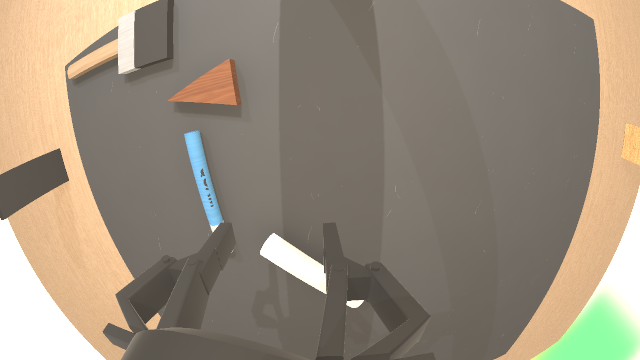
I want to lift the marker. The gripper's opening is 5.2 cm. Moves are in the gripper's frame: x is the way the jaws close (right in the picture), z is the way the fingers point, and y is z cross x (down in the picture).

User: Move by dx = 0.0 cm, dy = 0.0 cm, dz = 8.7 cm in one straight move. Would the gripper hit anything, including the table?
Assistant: No.

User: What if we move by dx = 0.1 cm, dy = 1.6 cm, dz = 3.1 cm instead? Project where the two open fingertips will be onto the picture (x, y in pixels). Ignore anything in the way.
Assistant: [251, 228] and [323, 228]

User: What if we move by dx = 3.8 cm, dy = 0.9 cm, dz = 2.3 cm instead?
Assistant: [300, 226] and [378, 223]

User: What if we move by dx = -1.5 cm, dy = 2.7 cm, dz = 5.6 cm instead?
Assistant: [243, 222] and [304, 223]

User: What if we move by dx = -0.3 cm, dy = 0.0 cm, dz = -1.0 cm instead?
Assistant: [223, 242] and [317, 244]

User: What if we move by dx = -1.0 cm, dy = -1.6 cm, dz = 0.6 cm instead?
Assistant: [216, 203] and [303, 203]

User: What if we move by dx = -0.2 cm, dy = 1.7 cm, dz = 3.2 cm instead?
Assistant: [248, 228] and [319, 228]

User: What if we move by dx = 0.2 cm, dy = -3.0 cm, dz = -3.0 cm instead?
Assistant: [206, 212] and [329, 212]
